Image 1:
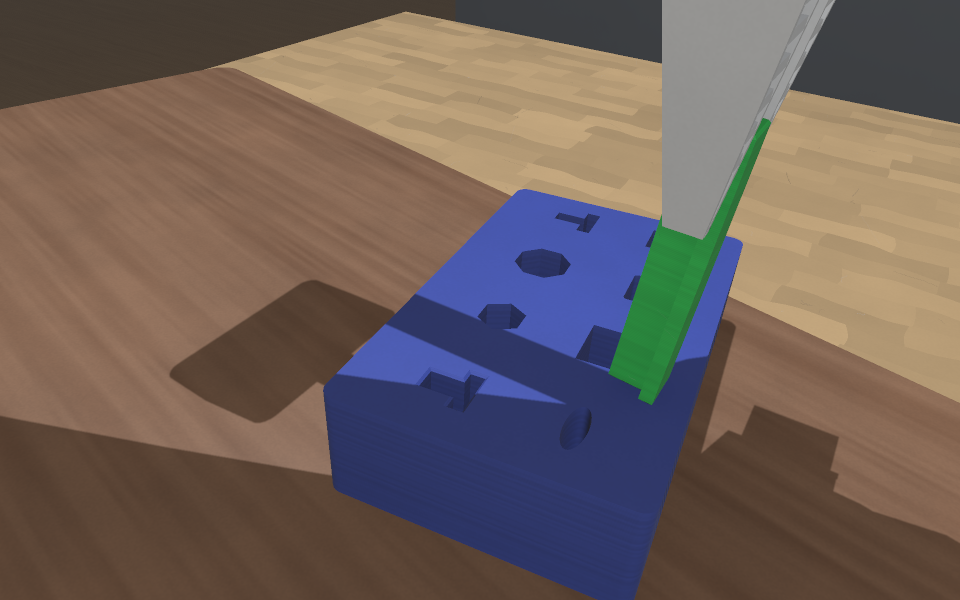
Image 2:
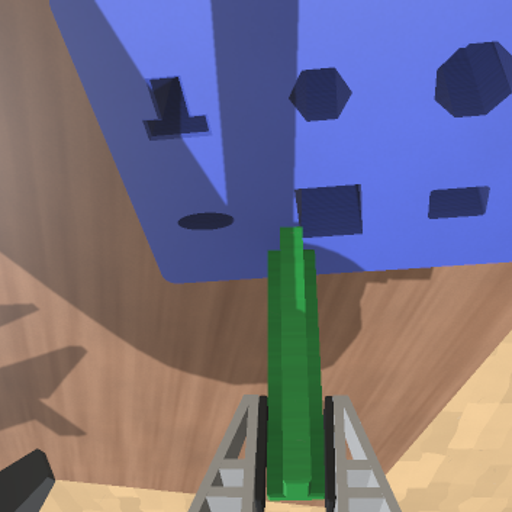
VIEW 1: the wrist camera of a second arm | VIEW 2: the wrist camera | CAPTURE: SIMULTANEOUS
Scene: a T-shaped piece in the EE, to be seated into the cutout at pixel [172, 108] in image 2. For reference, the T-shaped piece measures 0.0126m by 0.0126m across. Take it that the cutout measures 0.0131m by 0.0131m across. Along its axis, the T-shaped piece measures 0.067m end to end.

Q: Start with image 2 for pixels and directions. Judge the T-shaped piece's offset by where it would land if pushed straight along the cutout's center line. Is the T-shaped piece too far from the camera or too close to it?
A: Too far from the camera, by 33 mm.
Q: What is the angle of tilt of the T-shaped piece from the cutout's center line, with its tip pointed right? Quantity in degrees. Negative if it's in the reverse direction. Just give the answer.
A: -3
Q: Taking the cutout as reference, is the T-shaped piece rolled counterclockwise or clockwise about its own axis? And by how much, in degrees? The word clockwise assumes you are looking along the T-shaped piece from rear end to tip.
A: Clockwise, 6 degrees
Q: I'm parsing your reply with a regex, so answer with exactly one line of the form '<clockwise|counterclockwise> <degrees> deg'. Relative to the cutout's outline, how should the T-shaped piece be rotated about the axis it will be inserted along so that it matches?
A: counterclockwise 6 deg
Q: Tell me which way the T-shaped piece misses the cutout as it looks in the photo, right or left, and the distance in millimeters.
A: Right, 31 millimeters
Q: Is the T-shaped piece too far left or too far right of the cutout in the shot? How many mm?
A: Right, 31 mm
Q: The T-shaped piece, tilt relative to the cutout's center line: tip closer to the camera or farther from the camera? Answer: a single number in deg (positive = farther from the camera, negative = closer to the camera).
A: -5
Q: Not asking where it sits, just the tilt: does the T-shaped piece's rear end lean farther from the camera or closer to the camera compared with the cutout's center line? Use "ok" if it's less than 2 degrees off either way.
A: Farther
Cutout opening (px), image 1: (449, 384)
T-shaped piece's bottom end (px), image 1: (635, 380)
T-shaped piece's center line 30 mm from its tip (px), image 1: (673, 278)
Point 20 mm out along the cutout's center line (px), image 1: (451, 316)
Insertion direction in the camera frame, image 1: [-0.05, 0.82, 0.57]
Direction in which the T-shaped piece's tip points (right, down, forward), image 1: [-0.15, 0.80, 0.58]
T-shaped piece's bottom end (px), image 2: (291, 241)
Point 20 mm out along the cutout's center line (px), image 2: (158, 167)
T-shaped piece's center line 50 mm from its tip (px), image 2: (295, 416)
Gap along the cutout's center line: 1 mm
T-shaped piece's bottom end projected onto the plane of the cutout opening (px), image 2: (291, 239)
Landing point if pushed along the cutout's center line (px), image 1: (635, 383)
